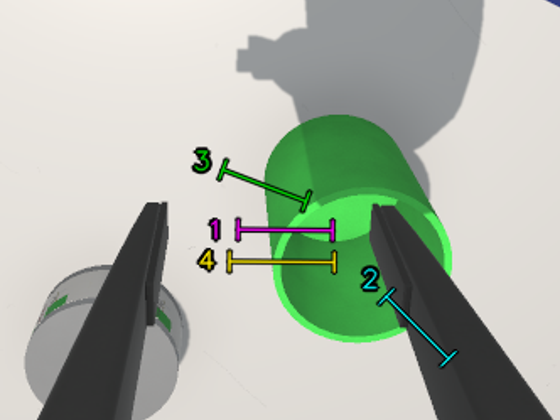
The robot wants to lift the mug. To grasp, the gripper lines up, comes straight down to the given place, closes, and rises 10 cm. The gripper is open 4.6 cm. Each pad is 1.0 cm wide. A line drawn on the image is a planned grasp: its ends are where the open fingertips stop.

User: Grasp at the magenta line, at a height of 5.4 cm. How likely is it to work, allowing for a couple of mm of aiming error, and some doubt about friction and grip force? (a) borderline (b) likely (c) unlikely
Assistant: b
